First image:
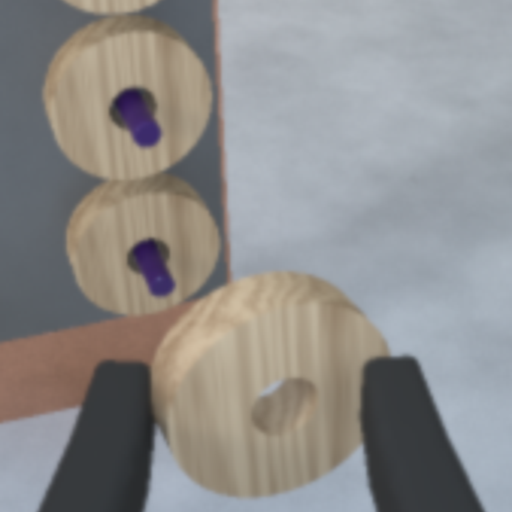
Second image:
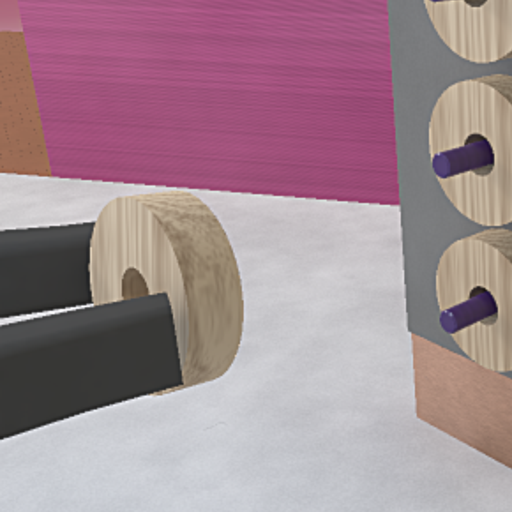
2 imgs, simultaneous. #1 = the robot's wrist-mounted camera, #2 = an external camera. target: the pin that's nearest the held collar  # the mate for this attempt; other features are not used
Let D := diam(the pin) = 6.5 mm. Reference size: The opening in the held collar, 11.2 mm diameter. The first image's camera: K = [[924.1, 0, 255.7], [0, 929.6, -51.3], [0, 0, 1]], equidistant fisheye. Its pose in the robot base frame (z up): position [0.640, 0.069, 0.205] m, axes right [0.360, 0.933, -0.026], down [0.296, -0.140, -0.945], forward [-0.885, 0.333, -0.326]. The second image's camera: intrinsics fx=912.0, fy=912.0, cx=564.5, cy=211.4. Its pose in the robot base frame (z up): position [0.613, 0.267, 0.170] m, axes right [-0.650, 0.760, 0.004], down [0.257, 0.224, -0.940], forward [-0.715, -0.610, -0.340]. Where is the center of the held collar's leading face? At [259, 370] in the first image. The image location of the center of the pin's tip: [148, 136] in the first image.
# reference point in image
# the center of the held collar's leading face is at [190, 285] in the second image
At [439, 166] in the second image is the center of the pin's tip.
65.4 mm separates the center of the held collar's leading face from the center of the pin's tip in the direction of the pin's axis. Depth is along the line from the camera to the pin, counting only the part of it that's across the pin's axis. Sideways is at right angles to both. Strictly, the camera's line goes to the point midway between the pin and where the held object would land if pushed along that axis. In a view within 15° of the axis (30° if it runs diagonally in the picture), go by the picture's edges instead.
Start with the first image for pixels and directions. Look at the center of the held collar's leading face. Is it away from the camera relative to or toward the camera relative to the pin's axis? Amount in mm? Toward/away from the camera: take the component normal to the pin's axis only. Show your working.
The first image: leading end at [259, 370], pin at [148, 136]
The second image: leading end at [190, 285], pin at [439, 166]
Let g be the gap along the axis, d the offset away from the first image's camera, and s the offset to the right in the first image
s ≈ -3.2 mm
In the first image it looks 42.5 mm out along the axis: 0.54 g + 0.84 d + 0.01 s = 42.5
In the second image it looks 53.0 mm out along the axis: 0.77 g + 0.03 d - 0.63 s = 53.0
Solving: g = 65.9 mm, d = 8.3 mm
Answer: away, 8.3 mm

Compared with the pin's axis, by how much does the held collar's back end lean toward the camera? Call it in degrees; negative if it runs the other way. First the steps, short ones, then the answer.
If it were straight, the held collar would be seen about 48° from end-on
It's seen about 41° from end-on
Its back end leans 48 - 41 = 7° toward the camera, so its leading end points away from the camera
Answer: 7

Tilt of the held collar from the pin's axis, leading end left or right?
left
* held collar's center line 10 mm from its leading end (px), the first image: [283, 404]
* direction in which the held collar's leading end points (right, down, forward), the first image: [-0.37, -0.16, 0.92]
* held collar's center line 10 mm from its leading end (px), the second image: [139, 296]
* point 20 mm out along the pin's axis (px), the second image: [374, 185]
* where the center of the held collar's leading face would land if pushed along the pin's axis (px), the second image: [441, 202]
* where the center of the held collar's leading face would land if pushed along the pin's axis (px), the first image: [151, 172]
